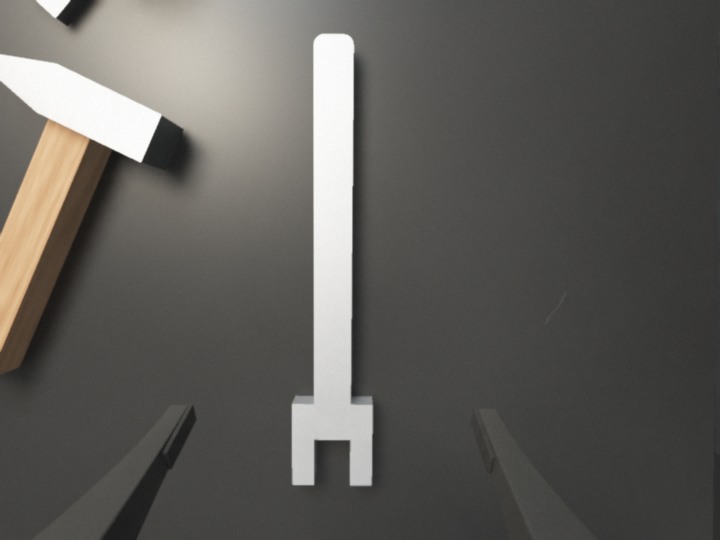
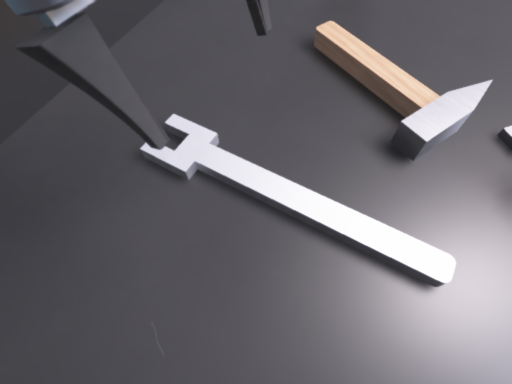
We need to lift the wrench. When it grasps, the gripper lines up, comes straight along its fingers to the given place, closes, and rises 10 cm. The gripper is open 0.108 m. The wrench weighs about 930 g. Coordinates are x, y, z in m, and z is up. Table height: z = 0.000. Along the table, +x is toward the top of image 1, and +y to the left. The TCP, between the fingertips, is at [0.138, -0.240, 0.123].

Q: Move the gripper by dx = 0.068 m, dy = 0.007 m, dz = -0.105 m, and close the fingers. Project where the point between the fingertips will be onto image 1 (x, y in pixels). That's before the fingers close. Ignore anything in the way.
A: [333, 239]

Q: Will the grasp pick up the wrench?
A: No.
